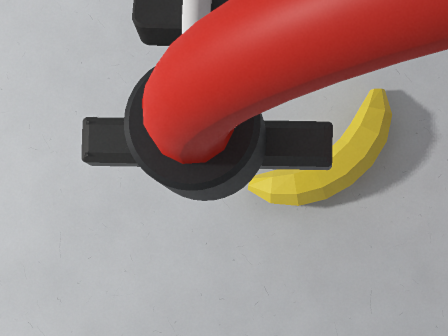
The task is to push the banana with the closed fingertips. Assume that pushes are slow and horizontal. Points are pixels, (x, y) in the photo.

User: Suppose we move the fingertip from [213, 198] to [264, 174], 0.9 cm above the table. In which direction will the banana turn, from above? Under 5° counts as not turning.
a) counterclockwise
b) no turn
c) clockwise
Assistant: b
